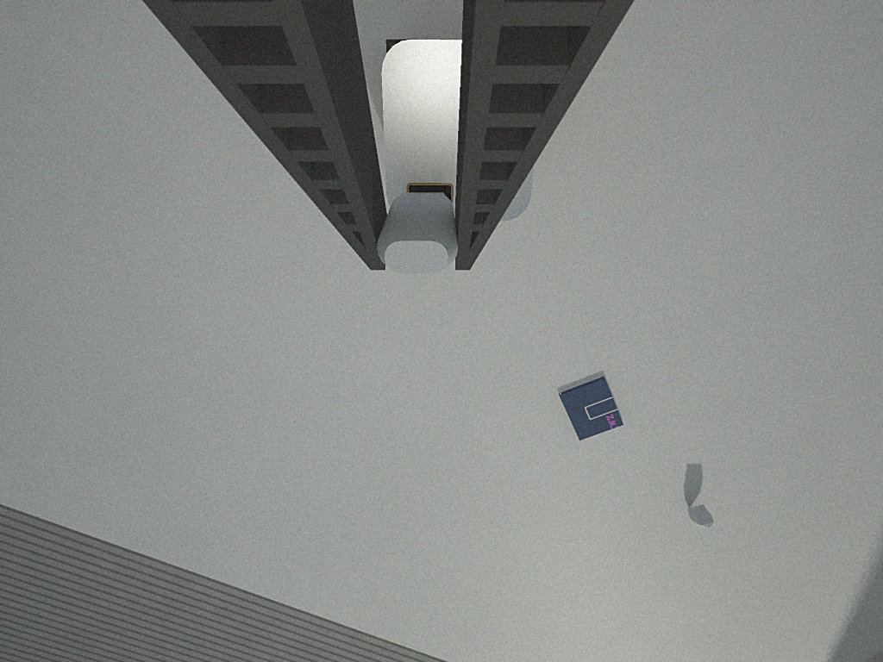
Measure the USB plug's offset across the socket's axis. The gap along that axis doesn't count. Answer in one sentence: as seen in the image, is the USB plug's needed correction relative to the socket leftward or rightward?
Its needed correction is rightward.
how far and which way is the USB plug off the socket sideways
1.8 mm left
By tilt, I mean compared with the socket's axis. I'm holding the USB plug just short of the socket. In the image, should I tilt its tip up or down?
Up
